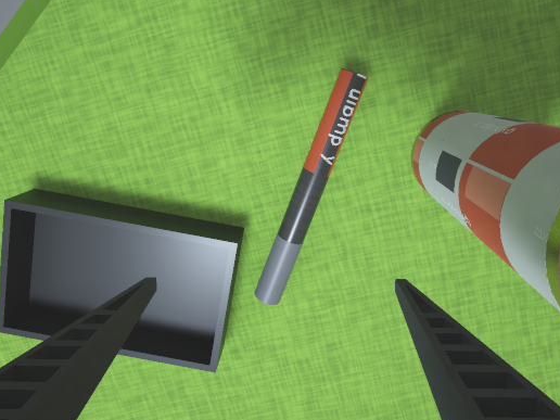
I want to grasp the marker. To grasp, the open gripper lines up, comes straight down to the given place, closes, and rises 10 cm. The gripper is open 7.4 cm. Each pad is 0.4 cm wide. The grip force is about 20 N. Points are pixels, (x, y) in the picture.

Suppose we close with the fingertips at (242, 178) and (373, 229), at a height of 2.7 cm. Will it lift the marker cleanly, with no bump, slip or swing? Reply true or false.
false
